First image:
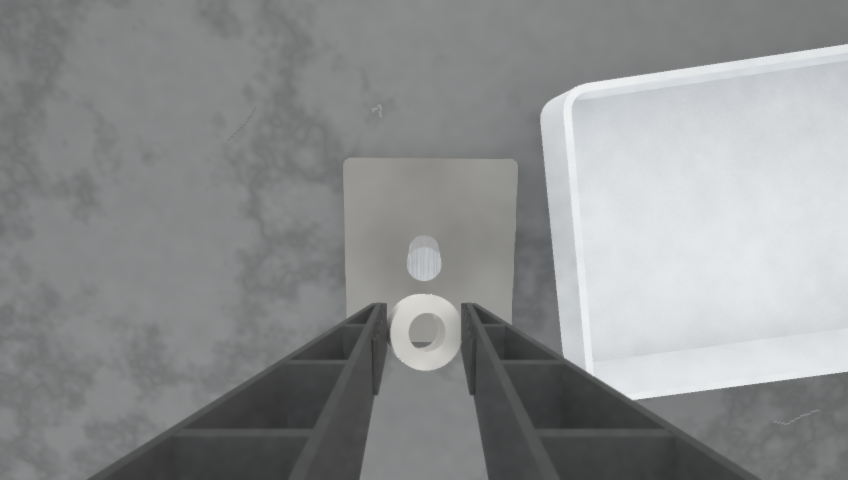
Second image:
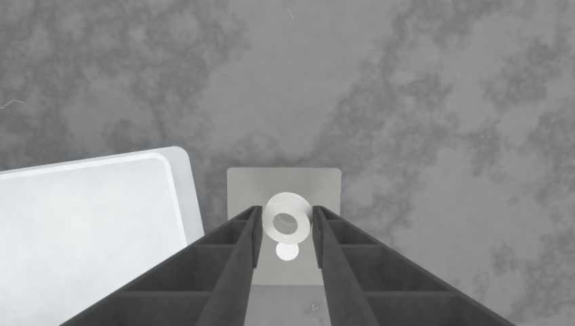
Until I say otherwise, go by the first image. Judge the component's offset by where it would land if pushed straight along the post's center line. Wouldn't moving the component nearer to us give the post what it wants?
Yes
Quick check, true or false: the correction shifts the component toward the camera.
True
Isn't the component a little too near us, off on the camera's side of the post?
No
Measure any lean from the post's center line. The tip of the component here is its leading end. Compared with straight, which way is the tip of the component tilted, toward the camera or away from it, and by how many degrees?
Away from the camera, 16°
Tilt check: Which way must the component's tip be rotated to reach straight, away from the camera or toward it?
The tip must be rotated 16° toward the camera.
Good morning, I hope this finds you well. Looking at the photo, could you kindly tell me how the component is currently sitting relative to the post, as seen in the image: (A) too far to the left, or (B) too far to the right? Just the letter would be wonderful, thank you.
A
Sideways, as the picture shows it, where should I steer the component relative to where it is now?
Further right
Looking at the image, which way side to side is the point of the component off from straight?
Left
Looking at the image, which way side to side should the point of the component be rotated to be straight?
Right
